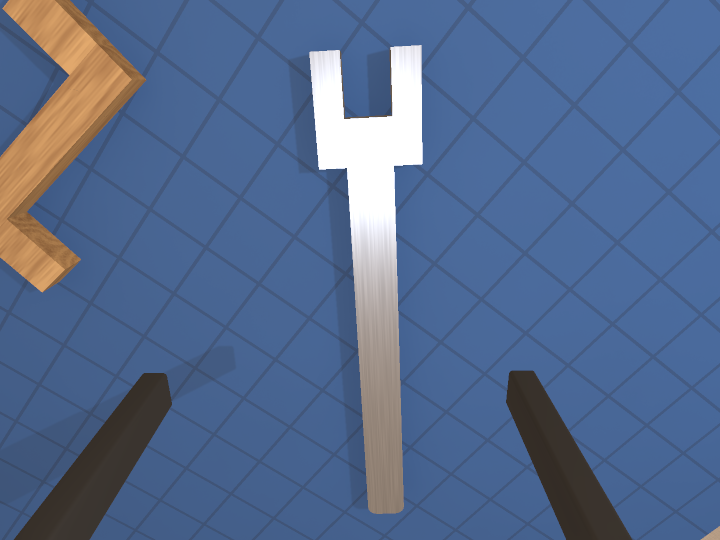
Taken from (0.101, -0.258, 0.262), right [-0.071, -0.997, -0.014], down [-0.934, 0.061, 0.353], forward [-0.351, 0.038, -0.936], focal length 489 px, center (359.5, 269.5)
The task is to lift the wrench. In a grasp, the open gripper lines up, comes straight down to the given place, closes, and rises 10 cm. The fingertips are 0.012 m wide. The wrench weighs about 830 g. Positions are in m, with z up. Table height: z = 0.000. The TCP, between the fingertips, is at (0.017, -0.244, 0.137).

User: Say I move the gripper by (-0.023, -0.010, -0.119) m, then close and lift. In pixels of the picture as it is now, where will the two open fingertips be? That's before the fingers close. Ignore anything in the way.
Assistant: (278, 298) and (464, 296)

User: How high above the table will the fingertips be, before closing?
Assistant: 0.017 m

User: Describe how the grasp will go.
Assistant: The fingers miss it, and close on air.
